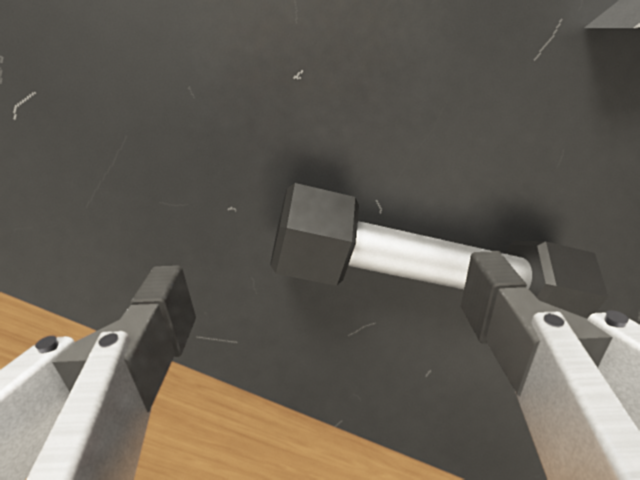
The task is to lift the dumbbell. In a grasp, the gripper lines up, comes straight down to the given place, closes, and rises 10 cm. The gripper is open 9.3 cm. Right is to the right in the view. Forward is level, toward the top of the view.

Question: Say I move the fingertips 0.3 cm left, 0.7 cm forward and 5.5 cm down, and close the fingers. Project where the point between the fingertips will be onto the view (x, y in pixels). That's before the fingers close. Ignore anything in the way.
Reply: (317, 202)

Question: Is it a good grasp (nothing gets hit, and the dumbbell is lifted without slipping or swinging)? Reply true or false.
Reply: false
